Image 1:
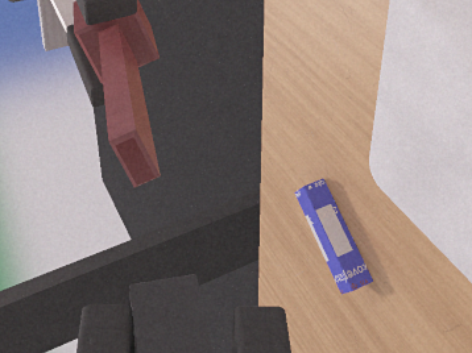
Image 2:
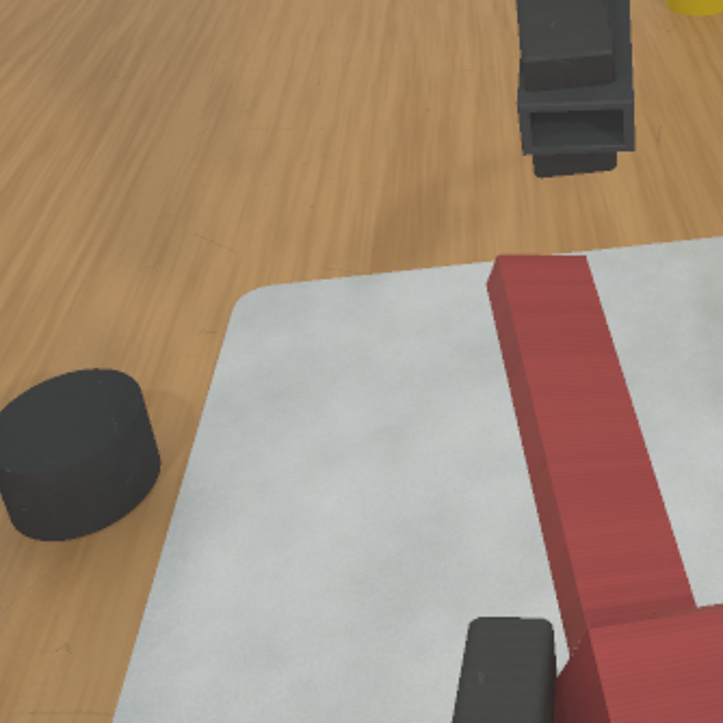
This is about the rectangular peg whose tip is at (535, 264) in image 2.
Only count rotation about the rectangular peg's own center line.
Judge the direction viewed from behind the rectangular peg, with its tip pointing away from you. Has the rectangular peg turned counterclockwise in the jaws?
no
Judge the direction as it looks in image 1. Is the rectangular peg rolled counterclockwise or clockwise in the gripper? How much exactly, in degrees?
counterclockwise, 22°
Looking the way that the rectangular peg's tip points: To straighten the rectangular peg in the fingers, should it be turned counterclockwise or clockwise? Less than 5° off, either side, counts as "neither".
counterclockwise
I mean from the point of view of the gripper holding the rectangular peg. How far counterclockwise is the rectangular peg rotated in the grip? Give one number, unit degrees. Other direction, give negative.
-22
